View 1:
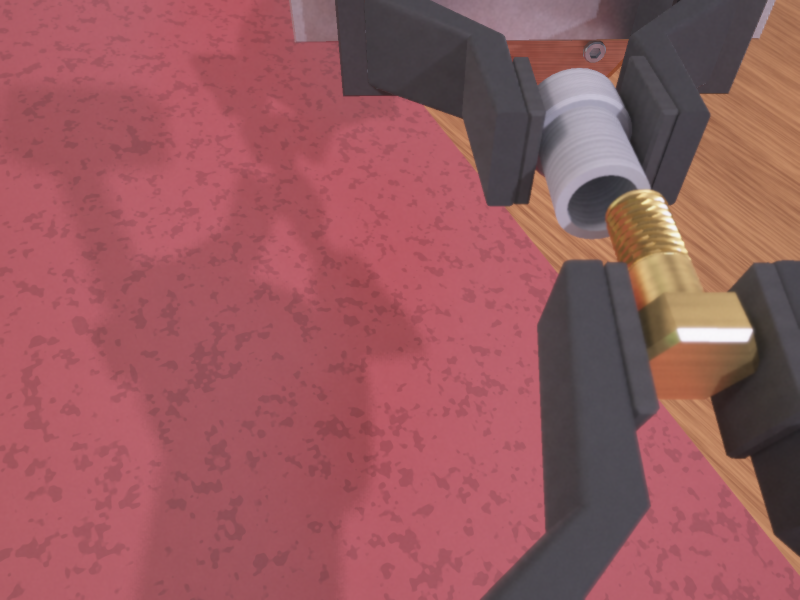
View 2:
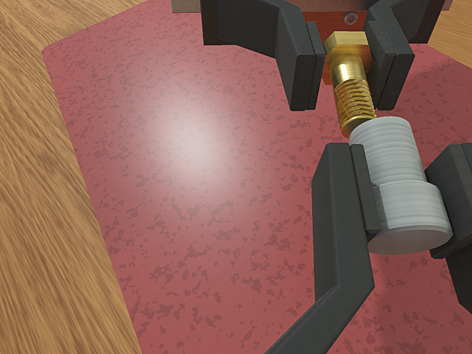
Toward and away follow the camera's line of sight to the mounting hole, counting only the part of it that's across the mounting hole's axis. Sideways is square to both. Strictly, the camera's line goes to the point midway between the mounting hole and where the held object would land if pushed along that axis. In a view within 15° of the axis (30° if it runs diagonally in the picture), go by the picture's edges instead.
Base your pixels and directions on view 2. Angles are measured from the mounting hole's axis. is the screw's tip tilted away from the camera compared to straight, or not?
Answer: no

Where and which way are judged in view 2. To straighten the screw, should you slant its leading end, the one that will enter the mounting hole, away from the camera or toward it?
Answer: away

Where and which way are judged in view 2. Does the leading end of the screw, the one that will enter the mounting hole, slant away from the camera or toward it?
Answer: toward

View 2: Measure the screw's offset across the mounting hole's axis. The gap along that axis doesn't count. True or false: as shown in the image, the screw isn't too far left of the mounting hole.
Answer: False
